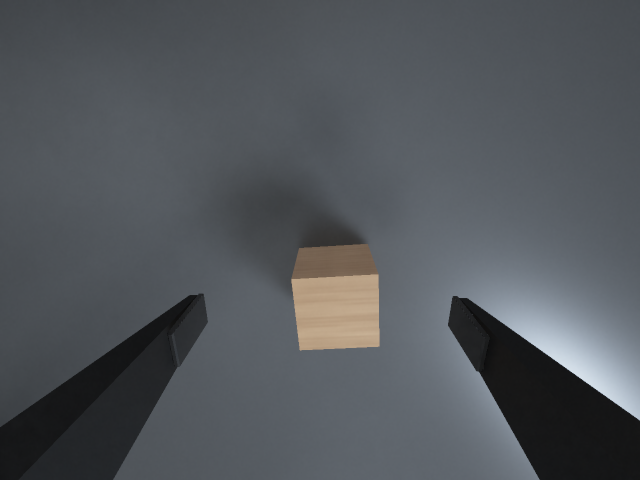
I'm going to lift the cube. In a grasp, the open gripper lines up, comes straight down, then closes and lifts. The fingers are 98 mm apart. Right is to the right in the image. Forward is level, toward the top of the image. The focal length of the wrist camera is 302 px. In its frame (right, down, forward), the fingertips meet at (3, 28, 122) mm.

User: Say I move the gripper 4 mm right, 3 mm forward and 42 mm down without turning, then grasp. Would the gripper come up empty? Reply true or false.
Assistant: false

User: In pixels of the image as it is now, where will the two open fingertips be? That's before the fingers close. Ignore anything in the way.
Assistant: (242, 260) and (427, 262)

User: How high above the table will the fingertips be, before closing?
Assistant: 15 mm

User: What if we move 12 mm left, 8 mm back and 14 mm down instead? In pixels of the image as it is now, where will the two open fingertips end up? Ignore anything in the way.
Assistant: (194, 306) and (408, 309)

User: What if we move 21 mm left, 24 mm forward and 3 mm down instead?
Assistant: (148, 250) and (401, 251)

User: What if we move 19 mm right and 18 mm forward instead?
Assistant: (250, 266) and (508, 269)

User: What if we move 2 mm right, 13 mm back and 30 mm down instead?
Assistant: (234, 297) and (426, 299)

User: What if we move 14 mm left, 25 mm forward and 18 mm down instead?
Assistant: (182, 234) and (409, 235)

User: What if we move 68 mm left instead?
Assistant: (43, 305) and (280, 308)

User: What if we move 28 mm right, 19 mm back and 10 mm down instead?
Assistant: (280, 333) and (497, 336)
